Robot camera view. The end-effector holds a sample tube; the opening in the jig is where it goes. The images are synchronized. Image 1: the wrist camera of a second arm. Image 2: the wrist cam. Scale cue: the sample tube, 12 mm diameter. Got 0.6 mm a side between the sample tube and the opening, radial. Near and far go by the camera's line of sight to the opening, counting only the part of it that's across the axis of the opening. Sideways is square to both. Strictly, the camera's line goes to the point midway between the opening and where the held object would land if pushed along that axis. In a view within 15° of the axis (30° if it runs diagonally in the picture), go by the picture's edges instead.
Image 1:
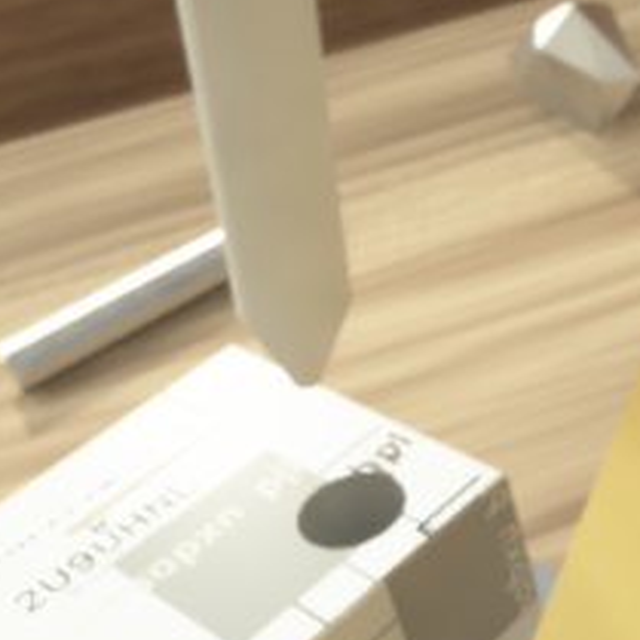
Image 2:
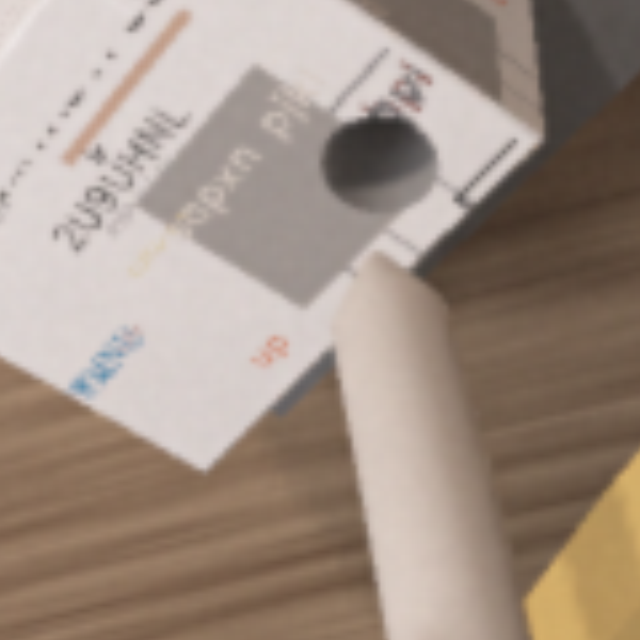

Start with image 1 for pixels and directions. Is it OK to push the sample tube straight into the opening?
Not yet. Swing the sample tube's rear end 8° to the left and 4° further from the camera, pivoting on its tip. Then slide it straight in.
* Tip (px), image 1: (307, 380)
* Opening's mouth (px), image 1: (352, 509)
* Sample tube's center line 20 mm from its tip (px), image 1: (283, 228)
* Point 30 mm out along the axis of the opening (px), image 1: (279, 303)
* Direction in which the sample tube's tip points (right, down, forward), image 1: [-0.02, 0.79, 0.62]
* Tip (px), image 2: (376, 263)
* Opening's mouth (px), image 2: (379, 165)
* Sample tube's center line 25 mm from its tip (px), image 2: (412, 419)
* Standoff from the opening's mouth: 19.4 mm
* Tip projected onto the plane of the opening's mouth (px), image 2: (379, 164)
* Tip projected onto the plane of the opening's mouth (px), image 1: (352, 508)
